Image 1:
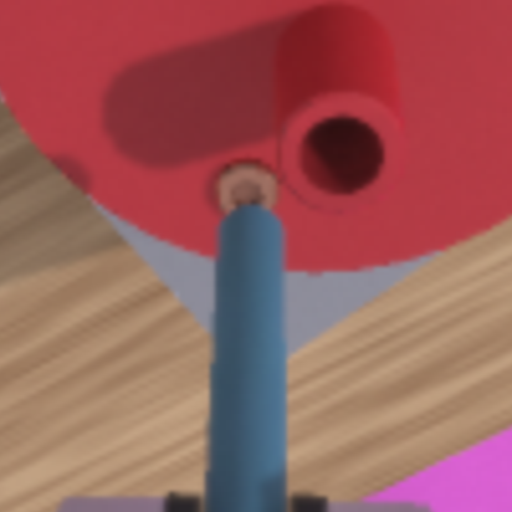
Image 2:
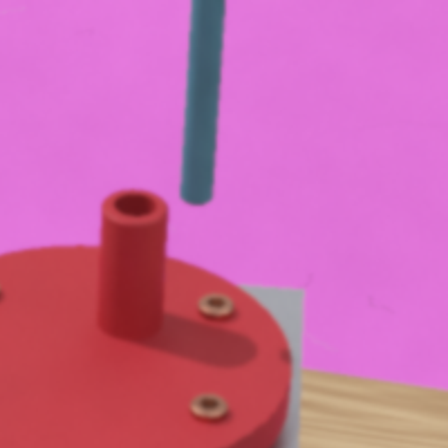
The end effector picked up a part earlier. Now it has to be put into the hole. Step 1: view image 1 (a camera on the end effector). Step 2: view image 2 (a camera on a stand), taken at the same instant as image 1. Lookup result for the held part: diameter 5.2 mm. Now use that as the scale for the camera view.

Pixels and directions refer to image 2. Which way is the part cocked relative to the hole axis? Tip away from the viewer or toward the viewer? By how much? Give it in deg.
0°
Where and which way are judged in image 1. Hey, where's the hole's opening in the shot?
(341, 155)
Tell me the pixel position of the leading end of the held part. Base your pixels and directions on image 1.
(250, 232)
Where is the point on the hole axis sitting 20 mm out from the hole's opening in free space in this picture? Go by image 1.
(349, 266)
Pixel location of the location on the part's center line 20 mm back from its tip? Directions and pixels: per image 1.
(248, 351)
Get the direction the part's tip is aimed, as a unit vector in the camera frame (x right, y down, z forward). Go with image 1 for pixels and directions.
[0.04, -0.49, 0.87]
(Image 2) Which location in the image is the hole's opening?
(135, 205)
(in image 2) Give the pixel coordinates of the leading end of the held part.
(196, 198)
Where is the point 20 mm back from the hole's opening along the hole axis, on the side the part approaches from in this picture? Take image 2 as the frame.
(141, 88)
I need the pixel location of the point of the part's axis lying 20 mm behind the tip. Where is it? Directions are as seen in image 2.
(203, 81)
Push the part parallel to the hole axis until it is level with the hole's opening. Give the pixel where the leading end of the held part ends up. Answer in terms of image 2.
(195, 209)
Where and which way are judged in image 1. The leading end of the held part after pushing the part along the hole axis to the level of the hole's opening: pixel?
(250, 223)
